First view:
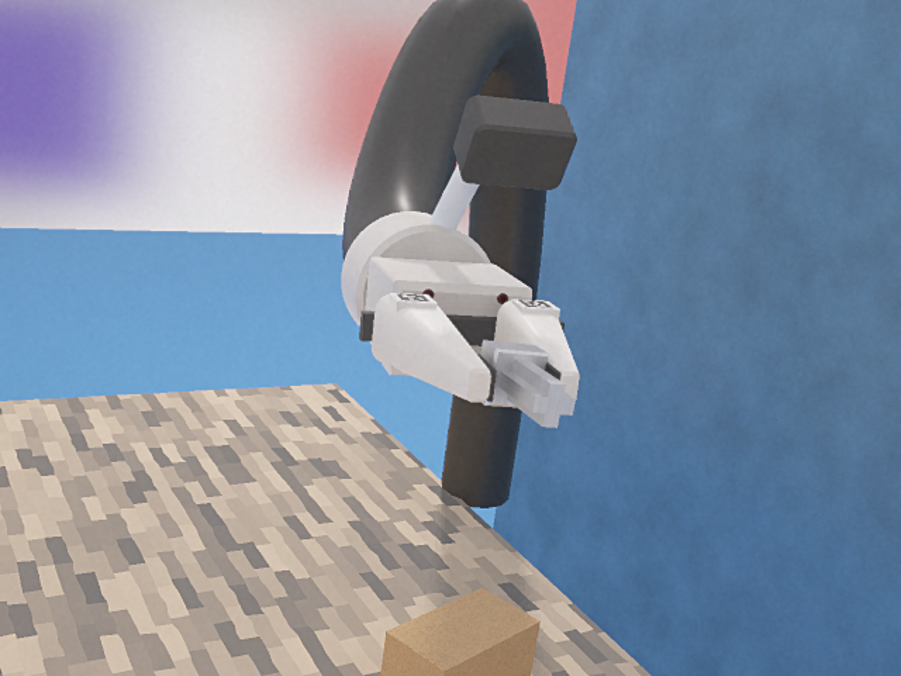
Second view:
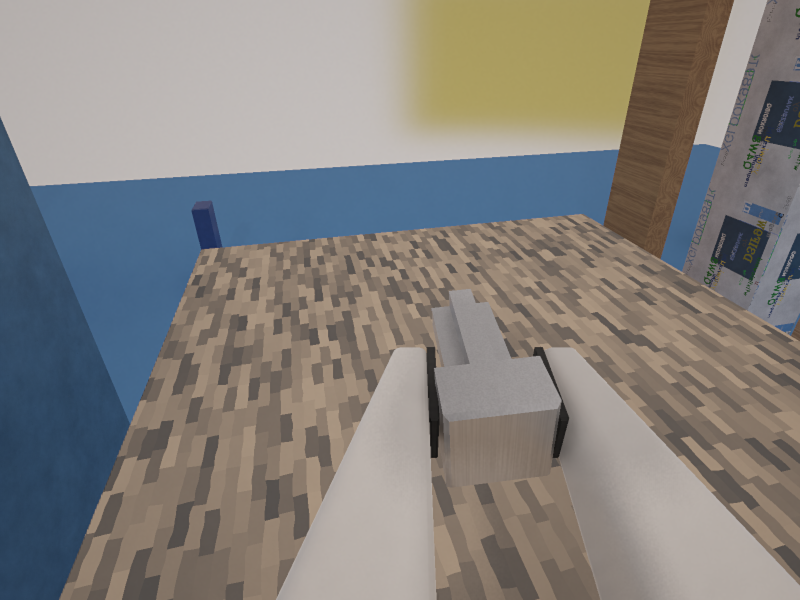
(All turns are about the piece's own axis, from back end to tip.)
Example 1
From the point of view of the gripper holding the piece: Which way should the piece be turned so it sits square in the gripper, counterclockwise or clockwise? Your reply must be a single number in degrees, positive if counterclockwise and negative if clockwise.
-4
